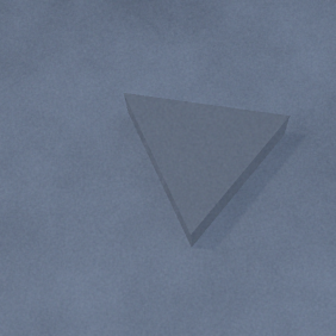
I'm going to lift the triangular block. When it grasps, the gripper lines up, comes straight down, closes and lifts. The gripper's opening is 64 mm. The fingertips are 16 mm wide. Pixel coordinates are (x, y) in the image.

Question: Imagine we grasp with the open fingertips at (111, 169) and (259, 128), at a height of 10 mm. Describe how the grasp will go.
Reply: A finger hits the triangular block on the way in.
